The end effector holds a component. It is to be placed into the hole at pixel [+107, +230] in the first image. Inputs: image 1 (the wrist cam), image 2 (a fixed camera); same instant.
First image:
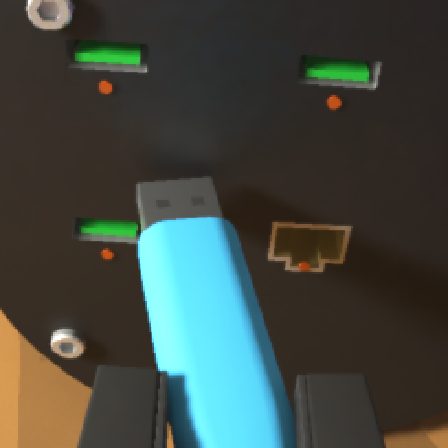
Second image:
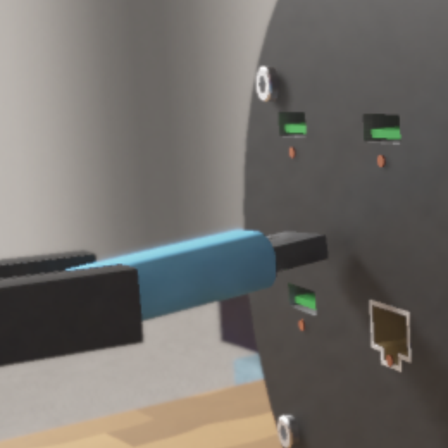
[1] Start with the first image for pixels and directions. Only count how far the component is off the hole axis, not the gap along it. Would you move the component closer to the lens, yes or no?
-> No
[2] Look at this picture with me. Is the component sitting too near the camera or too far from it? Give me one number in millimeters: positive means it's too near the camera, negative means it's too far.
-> +13 mm
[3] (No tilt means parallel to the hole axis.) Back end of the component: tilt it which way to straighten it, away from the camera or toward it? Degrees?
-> Toward the camera, 2.6°
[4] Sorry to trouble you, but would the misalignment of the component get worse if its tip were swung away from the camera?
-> No
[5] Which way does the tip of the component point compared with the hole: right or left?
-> Left
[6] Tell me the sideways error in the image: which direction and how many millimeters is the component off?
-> Right, 10 mm
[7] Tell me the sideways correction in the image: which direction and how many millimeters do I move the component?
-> Left, 10 mm
